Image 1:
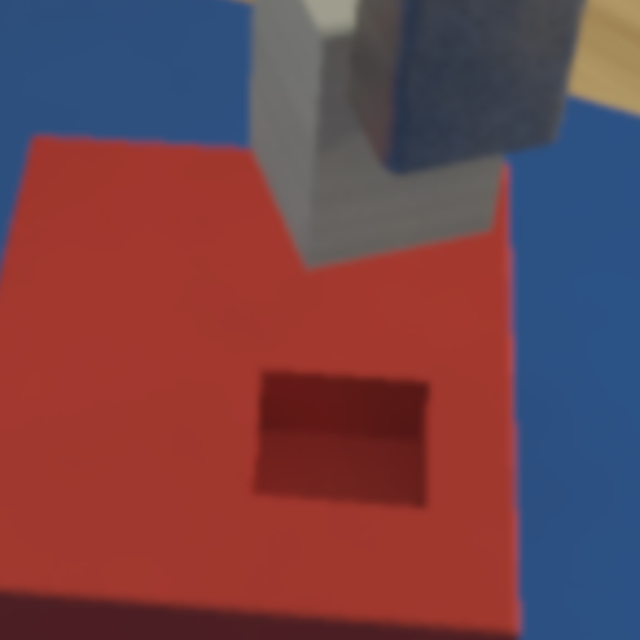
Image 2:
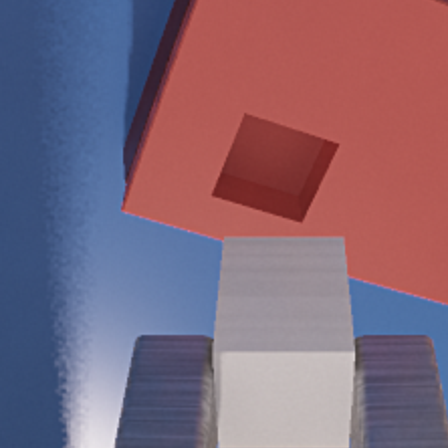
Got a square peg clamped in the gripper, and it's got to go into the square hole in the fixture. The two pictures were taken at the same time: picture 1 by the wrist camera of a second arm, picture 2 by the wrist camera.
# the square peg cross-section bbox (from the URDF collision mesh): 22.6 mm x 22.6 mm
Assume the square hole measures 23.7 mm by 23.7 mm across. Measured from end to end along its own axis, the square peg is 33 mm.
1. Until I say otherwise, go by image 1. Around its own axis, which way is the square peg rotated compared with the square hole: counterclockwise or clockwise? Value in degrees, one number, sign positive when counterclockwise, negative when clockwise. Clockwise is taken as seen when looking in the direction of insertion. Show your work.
Across its leading end, its midline runs from (276, 203) to (456, 167)
Matched to the square hole, that would run from (272, 179) to (462, 191)
So it's rolled about 21° counterclockwise
So: 21
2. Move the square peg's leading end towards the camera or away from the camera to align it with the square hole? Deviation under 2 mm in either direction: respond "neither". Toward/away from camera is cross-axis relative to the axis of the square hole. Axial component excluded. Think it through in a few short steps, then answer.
Image 1: leading end at (367, 185), square hole at (341, 436)
Image 2: leading end at (283, 285), square hole at (274, 170)
Let g be the gap along the axis, d the offset away from image 1's camera, and s the offset to the right in image 1
s ≈ 0.0 mm
In image 1 it looks 30.0 mm out along the axis: 0.68 g + 0.73 d = 30.0
In image 2 it looks -0.1 mm across the axis (right is positive): 0.89 d - 0.46 s = -0.1
Solving: g = 44.2 mm, d = -0.1 mm
So: neither
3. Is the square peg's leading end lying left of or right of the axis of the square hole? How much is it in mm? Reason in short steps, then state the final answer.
Leading end at (367, 185), square hole at (341, 436)
Gap along the axis ≈ 44.3 mm
Pushed straight in, it lands at (341, 436)
Its miss has a component of 0.1 px left
Scale that way ≈ 7.31 px/mm
Offset = 0.1 / 7.31 = 0.0 mm
So: 0.0 mm
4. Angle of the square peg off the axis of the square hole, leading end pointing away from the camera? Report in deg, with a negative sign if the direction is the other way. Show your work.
Leading end at (367, 185)
10 mm back along its center line: (373, 120)
If it were straight, that would be at (374, 117)
The difference has a component of 3.0 px towards the camera
At about 5.42 px/mm, that's 3.0 / 5.42 = 0.6 mm
Its rear end leans asin(0.6 / 10) = 3° that way, so its leading end points away from the camera
So: 3
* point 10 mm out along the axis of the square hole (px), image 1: (346, 385)
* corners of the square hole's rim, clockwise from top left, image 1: (261, 369), (428, 381), (426, 508), (248, 494)
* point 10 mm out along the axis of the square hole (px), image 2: (276, 192)
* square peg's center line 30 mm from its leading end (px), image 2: (283, 391)
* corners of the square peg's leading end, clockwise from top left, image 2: (223, 237), (343, 237), (339, 329), (228, 329)
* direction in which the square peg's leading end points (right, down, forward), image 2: [0.00, -0.52, 0.85]
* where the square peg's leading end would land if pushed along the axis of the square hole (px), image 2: (274, 170)
